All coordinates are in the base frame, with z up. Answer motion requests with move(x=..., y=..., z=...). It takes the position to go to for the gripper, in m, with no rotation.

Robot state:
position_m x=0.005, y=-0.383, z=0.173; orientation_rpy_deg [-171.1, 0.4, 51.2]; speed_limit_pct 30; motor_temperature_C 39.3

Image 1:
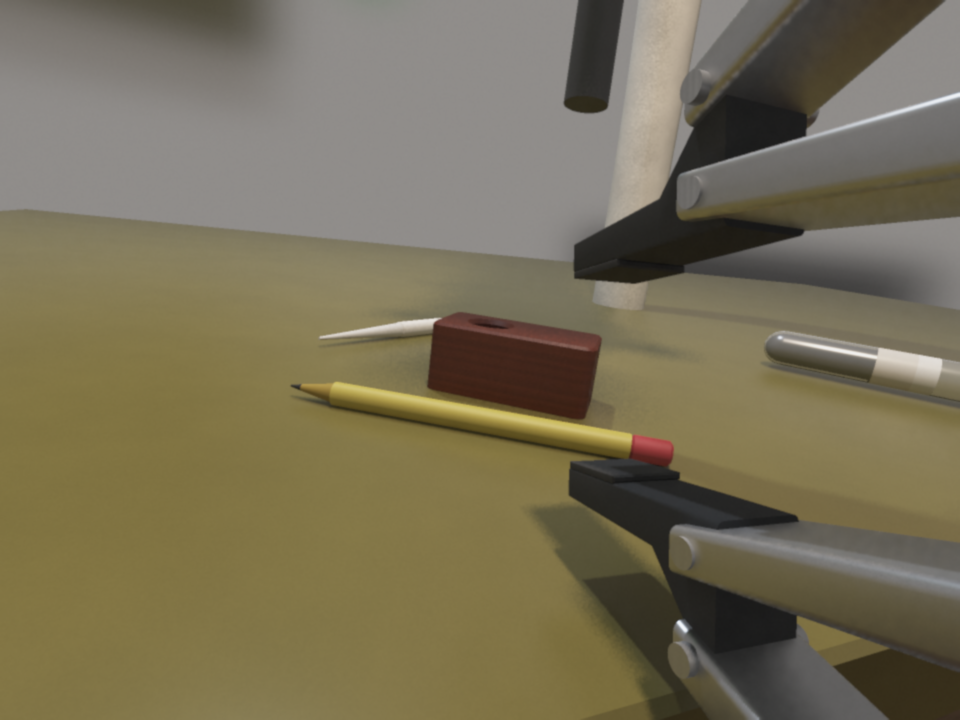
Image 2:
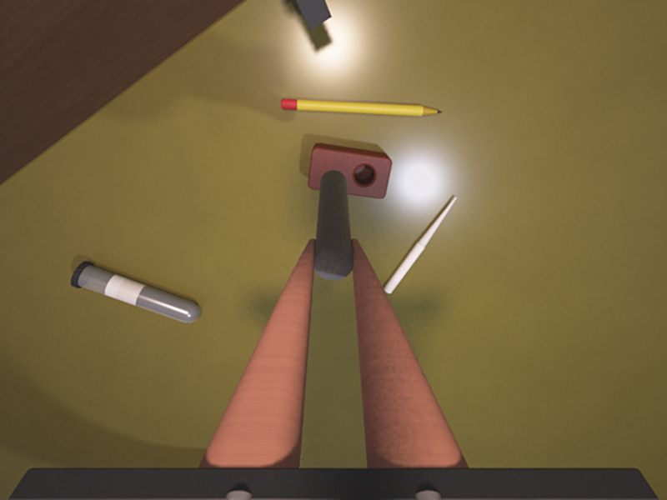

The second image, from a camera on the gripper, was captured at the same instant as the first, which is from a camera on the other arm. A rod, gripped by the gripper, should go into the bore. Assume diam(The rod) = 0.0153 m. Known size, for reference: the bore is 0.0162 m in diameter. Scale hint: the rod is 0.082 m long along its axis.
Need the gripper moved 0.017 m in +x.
move(x=0.022, y=-0.383, z=0.173)
